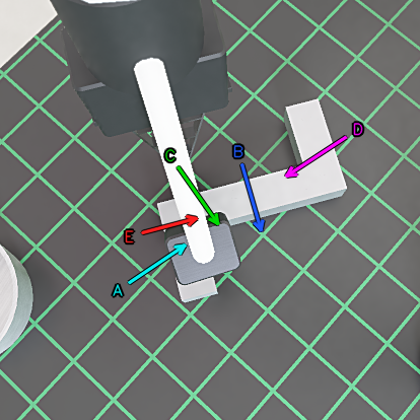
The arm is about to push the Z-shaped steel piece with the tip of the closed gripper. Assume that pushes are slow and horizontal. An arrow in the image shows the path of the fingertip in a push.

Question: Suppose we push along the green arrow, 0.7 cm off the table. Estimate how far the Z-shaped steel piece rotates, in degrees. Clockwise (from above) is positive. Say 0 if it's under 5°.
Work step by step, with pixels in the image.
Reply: The push goes from (178, 167) to (217, 223).
In the image, it goes mostly down.
The center of mass is at (252, 199).
The push's line passes left of the center of mass.
Pushing down, left of the center of mass, turns it counterclockwise.
Answer: -16
